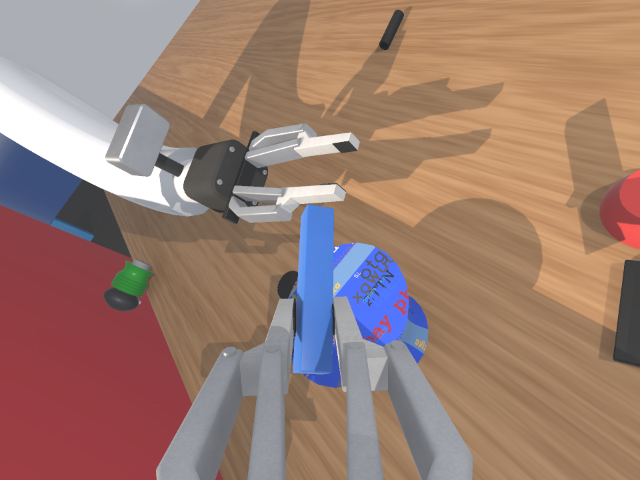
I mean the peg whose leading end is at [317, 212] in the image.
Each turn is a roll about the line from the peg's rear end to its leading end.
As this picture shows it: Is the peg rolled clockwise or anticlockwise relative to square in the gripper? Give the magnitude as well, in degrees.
Clockwise, 16°

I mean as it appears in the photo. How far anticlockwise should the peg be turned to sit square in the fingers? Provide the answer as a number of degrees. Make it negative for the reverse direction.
16

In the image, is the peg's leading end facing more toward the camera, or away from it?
Away
